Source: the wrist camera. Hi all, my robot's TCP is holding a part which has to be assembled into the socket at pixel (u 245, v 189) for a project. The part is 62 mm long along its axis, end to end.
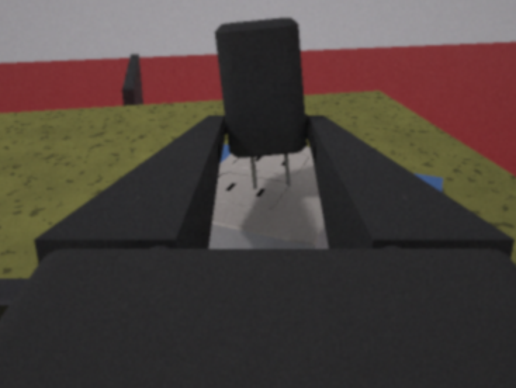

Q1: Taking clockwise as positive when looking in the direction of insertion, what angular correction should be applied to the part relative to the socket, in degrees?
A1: 21°
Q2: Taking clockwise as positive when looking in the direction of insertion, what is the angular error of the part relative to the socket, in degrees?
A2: -21°
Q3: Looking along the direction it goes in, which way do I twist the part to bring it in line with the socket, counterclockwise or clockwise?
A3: Twist it 21° clockwise.
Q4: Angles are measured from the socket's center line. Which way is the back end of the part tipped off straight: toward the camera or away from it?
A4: The back end is tipped away from the camera.
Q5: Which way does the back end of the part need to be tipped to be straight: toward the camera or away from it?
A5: The back end needs to be tipped toward the camera.
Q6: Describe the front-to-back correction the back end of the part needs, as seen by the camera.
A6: Leaning toward the camera
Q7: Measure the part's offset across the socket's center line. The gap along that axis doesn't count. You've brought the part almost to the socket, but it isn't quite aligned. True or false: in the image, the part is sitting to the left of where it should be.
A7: False
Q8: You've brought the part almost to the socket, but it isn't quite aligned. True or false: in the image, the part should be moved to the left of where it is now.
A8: True
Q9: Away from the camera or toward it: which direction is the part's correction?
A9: Away from the camera.
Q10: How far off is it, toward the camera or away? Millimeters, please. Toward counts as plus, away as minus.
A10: +4.1 mm
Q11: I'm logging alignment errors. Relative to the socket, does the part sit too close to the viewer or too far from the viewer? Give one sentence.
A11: It sits too close to the viewer.
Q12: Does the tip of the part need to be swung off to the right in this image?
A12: No.
